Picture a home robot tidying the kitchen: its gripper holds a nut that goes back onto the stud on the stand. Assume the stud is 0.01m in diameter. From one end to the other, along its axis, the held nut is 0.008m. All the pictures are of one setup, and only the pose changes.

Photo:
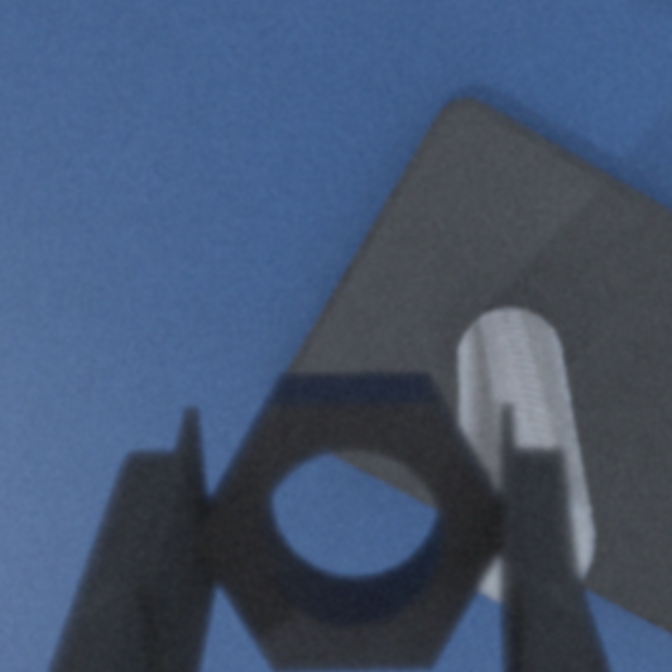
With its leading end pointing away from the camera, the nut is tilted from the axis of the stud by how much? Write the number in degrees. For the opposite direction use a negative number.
9
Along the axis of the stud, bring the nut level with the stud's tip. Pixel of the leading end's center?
[364, 437]
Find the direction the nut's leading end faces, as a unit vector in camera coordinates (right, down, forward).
[-0.05, -0.11, 0.99]
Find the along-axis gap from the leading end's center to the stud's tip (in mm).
9.0

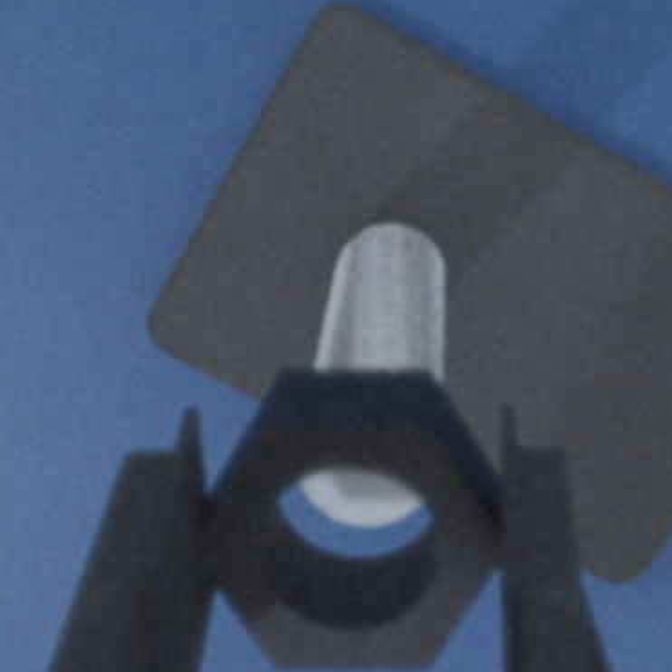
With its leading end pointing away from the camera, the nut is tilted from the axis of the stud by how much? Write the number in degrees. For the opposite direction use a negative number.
0
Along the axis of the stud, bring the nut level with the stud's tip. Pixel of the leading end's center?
[364, 442]
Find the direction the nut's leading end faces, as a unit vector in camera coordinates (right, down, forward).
[-0.01, -0.30, 0.95]
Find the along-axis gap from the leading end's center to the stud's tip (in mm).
5.8

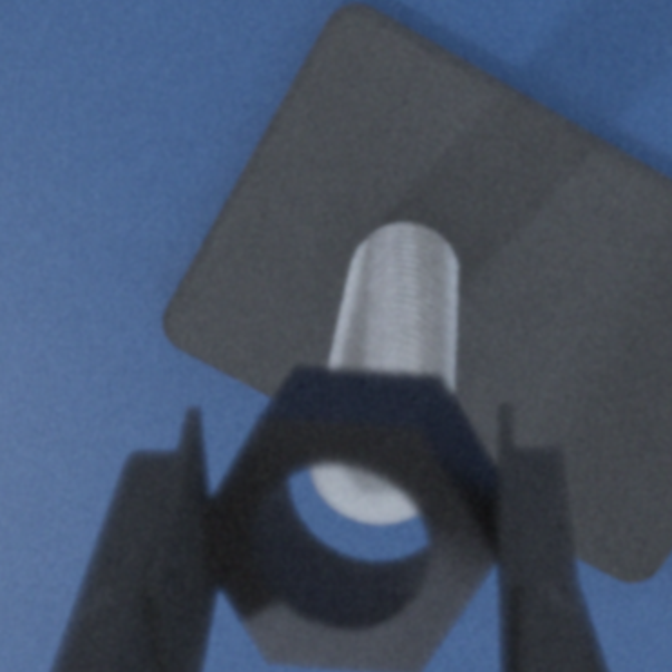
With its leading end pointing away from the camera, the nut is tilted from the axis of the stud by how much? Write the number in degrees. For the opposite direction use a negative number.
1
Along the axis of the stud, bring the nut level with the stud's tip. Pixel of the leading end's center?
[377, 439]
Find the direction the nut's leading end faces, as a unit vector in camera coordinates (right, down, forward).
[0.14, -0.27, 0.95]
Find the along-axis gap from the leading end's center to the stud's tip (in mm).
6.5

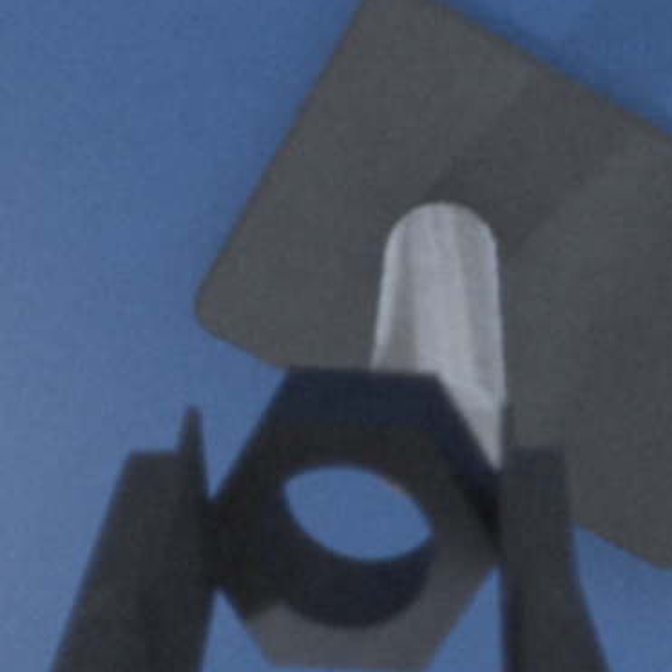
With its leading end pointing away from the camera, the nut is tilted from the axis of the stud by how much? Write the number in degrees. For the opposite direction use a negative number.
1
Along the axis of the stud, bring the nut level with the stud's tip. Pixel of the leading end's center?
[370, 450]
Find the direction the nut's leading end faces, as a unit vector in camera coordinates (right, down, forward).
[0.09, -0.28, 0.96]
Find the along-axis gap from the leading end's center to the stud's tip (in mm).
4.8

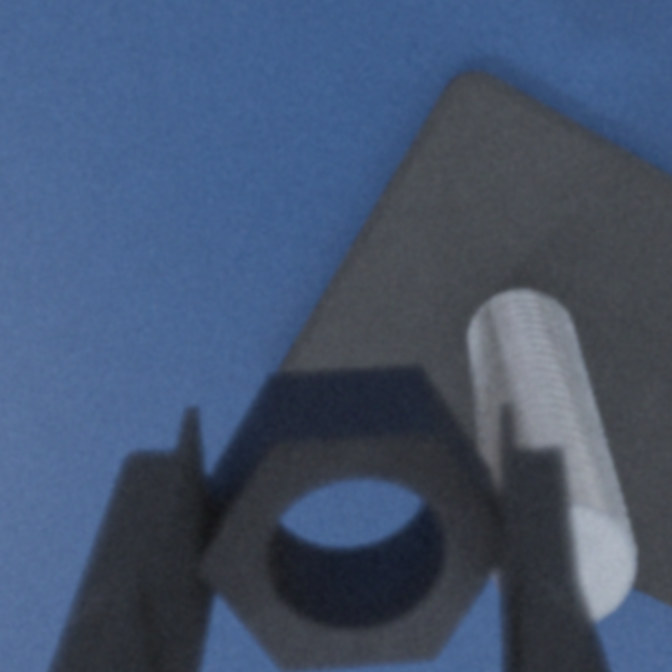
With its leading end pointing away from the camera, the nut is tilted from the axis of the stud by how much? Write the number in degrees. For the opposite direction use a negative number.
-4
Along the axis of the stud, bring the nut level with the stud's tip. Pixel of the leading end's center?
[348, 460]
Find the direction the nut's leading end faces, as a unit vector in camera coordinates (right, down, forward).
[-0.14, -0.39, 0.91]
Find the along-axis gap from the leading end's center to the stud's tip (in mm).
2.3

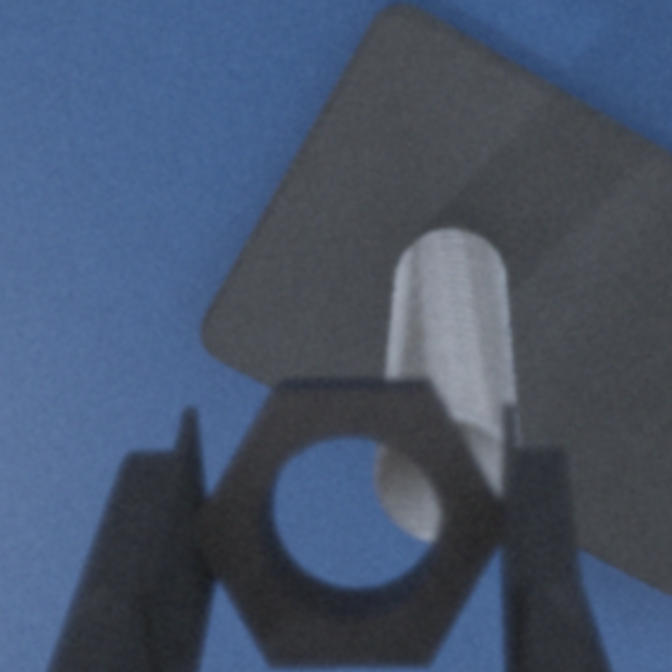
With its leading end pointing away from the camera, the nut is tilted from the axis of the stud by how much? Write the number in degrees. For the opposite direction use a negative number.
19
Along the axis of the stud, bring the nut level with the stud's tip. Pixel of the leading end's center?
[360, 480]
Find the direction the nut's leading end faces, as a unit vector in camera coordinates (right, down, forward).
[-0.03, 0.02, 1.00]
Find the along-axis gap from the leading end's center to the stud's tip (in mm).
3.2

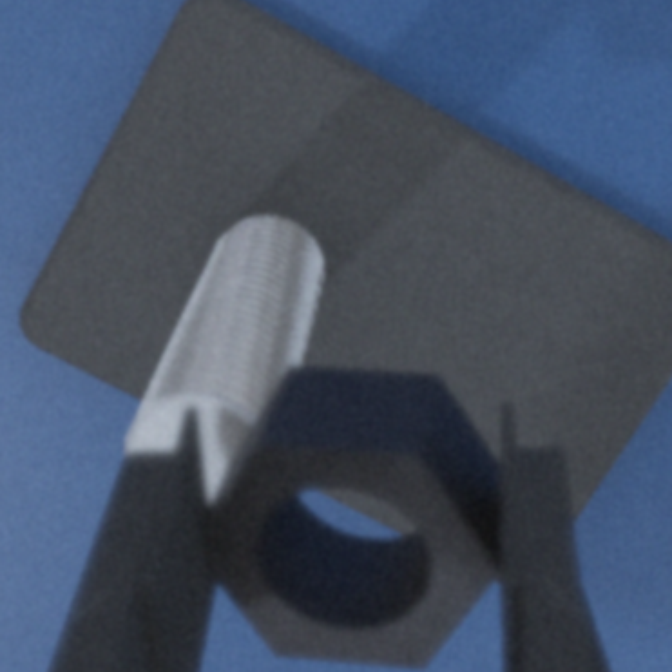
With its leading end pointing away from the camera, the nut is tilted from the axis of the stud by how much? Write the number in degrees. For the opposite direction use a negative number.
-12
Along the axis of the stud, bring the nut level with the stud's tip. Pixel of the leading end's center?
[372, 457]
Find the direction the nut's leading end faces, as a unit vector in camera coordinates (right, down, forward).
[0.12, -0.46, 0.88]
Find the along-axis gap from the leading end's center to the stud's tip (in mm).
2.1

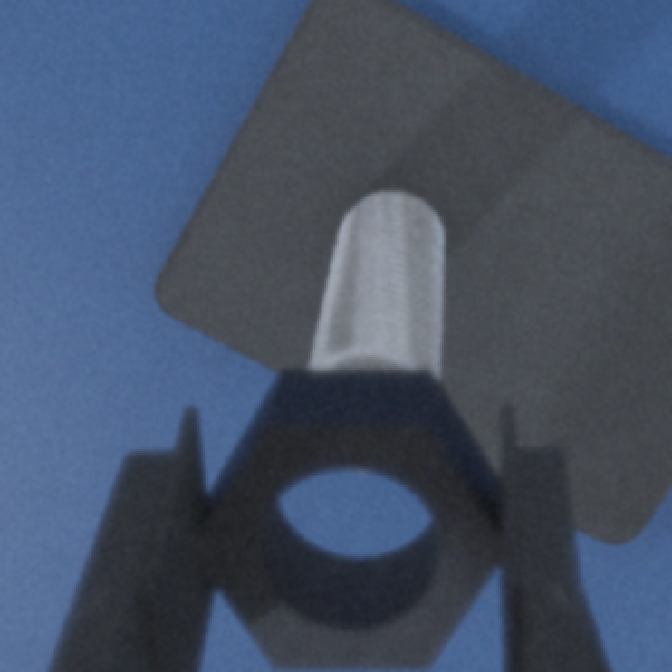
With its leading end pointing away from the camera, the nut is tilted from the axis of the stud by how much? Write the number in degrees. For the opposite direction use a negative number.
0
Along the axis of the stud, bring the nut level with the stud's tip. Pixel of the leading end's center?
[368, 413]
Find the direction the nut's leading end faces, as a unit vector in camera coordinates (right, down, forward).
[-0.01, -0.30, 0.95]
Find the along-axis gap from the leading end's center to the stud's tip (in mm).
10.4
